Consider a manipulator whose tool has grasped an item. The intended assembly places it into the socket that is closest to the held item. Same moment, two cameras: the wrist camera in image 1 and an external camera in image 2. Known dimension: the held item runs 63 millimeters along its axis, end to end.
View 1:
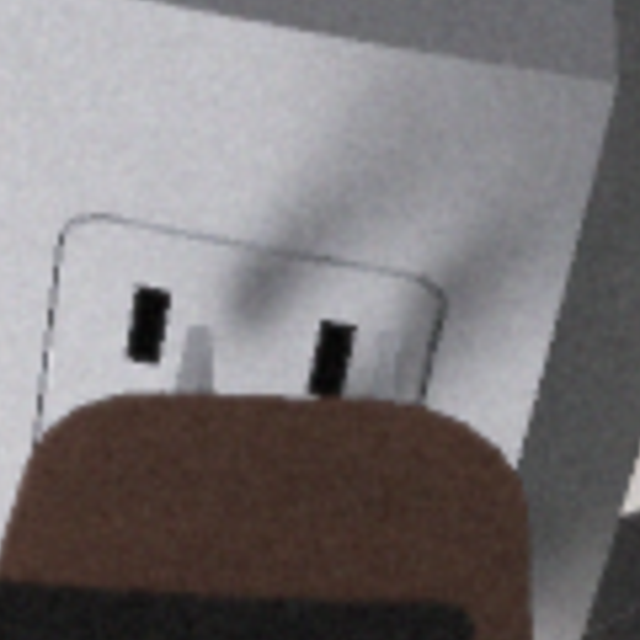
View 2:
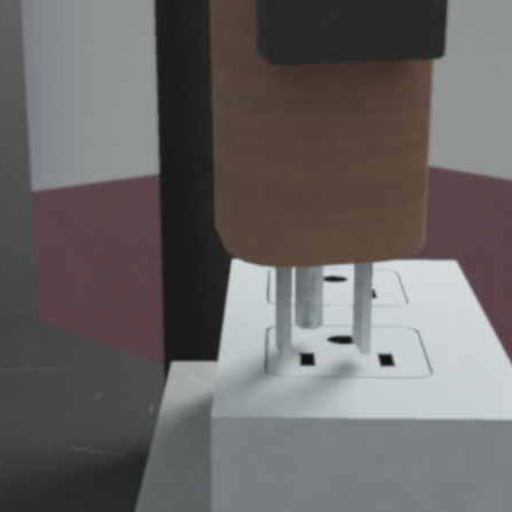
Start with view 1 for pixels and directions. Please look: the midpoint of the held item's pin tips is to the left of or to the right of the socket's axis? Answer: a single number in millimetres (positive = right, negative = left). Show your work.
Tip at [298, 419], socket at [230, 395]
Gap along the axis ≈ 2.0 mm
Pushed straight in, it lands at [301, 401]
Its miss has a component of 71.0 px right
Scale that way ≈ 14.46 px/mm
Offset = 71.0 / 14.46 = 4.9 mm
Final answer: 4.9
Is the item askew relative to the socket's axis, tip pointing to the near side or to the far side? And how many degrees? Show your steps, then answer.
If it were straight, the item would be seen about 42° from end-on
It's seen about 36° from end-on
Its rear end leans 42 - 36 = 6° to the near side, so its tip points to the far side
Final answer: 6 degrees to the far side
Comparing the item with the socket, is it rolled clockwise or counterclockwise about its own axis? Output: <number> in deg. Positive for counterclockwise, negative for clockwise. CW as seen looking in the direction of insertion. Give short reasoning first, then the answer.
Across its tip, its midline runs from [195, 415] to [401, 422]
Matched to the socket, that would run from [195, 401] to [400, 436]
So it's rolled about 10° counterclockwise
Final answer: 10
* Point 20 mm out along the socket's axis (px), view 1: [191, 589]
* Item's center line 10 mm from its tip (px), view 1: [287, 504]
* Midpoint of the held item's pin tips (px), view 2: [315, 339]
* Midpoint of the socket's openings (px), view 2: [345, 350]
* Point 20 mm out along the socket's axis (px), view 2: [348, 229]
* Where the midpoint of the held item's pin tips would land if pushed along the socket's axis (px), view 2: [315, 351]
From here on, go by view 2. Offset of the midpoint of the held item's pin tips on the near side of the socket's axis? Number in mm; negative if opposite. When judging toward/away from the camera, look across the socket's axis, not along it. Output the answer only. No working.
0.9
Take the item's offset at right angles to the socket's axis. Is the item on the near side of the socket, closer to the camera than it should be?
Yes
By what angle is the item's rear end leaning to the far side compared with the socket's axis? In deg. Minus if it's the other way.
-6
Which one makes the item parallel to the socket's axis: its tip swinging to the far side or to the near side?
Near side
